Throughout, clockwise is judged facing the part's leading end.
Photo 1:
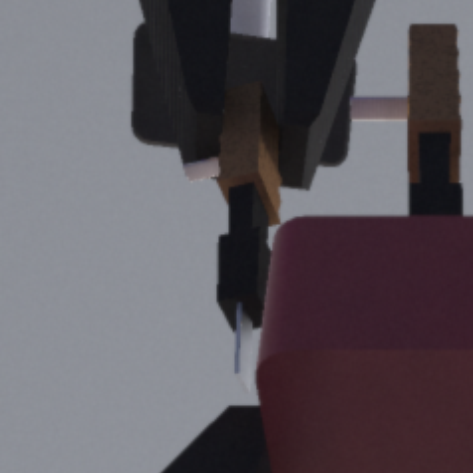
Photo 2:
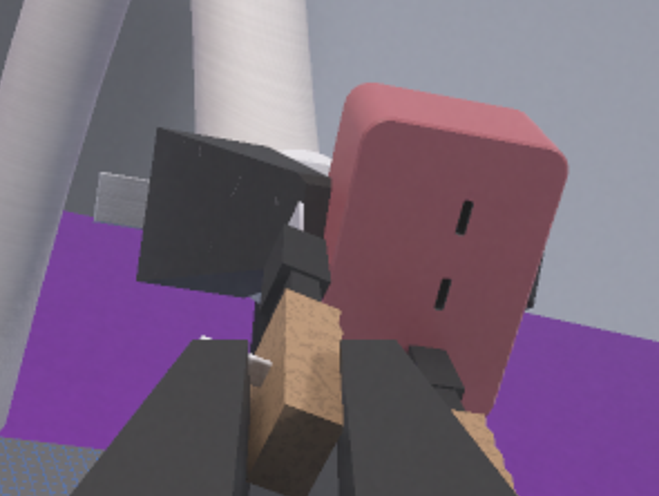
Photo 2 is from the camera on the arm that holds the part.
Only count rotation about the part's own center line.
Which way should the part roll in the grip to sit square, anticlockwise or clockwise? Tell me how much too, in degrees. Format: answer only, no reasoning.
clockwise, 24°

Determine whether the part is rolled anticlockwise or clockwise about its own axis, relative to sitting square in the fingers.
anticlockwise
